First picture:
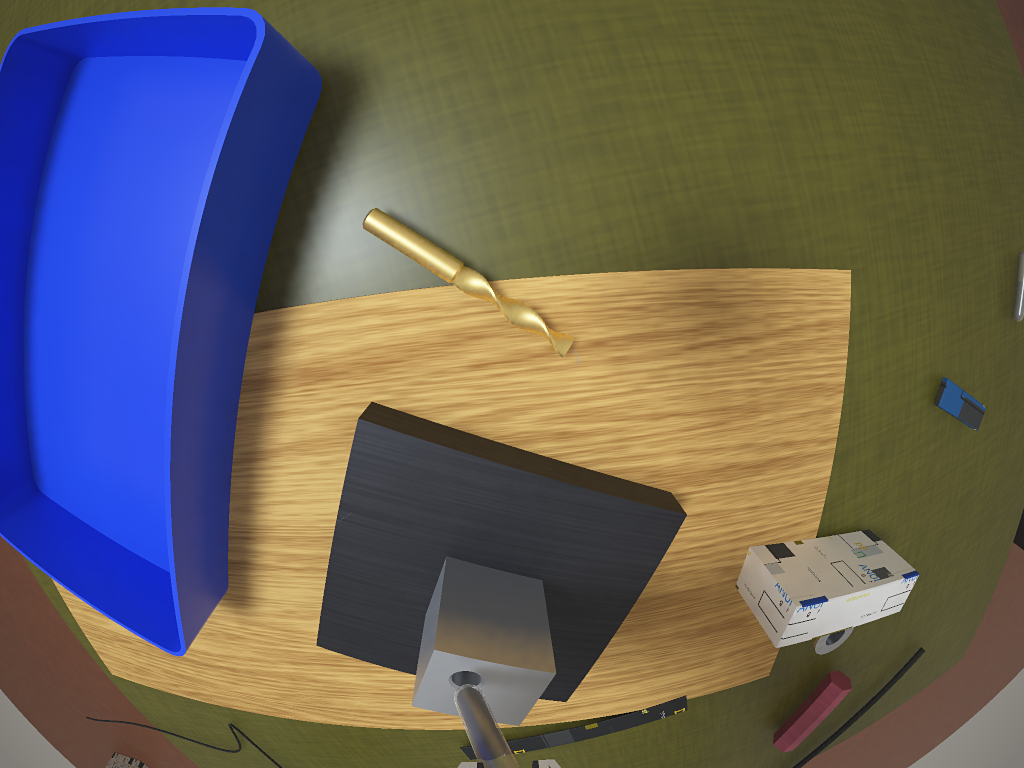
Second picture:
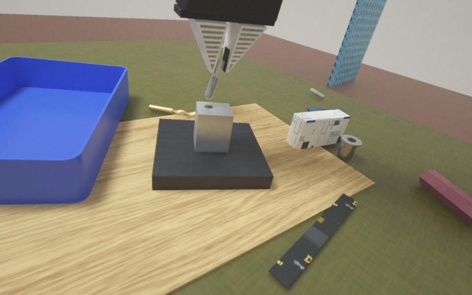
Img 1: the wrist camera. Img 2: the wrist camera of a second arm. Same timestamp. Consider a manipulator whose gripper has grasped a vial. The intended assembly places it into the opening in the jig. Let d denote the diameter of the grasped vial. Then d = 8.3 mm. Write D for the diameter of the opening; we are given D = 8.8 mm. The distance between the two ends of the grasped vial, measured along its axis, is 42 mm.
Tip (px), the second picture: [207, 99]
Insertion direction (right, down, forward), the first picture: [-0.04, -0.28, 0.96]
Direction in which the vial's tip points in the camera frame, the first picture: [-0.35, -0.17, 0.92]
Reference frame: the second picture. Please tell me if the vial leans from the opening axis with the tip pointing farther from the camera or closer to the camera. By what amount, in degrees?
Closer, 13°
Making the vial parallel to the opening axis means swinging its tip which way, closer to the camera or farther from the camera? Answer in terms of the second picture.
Farther
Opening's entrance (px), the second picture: [208, 106]
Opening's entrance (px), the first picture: [466, 681]
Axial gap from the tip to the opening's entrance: 6.2 mm
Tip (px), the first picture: [465, 688]
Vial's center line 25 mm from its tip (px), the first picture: [494, 755]
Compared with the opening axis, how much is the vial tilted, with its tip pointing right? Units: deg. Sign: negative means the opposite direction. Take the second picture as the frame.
-14
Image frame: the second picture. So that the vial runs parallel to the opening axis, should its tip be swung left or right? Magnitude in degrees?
Right, 14°
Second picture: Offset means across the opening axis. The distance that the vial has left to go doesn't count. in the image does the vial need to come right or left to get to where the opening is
right
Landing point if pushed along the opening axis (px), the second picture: [207, 104]
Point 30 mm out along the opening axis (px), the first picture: [463, 767]
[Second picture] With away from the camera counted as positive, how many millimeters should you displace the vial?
-4.2 mm
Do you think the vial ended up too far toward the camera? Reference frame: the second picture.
No
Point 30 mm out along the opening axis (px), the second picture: [211, 78]
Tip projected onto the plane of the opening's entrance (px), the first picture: [465, 672]
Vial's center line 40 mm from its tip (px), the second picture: [220, 62]
